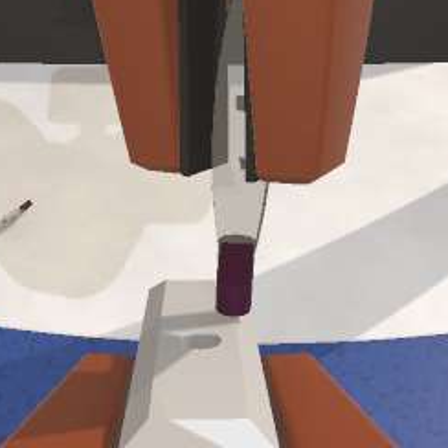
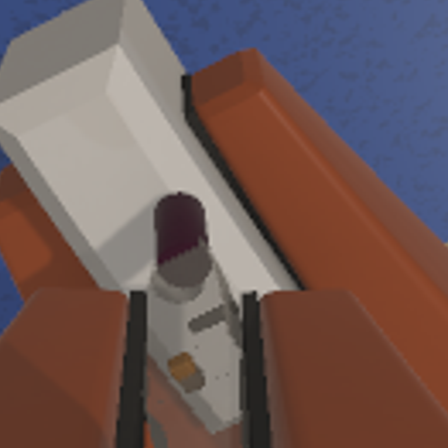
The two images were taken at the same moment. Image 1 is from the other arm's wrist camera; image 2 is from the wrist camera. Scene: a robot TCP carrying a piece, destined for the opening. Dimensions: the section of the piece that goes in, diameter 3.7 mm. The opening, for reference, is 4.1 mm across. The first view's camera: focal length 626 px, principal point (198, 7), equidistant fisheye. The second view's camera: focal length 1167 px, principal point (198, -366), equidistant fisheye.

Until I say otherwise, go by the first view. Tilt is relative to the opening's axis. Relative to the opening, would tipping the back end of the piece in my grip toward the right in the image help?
No

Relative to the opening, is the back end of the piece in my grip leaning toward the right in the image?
Yes

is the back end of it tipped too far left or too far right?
right

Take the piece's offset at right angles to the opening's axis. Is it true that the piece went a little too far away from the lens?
Yes

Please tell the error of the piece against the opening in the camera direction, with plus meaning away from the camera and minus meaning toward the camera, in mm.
+5.9 mm

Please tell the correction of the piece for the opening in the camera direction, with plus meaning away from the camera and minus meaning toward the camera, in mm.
-5.9 mm

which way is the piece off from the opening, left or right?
right
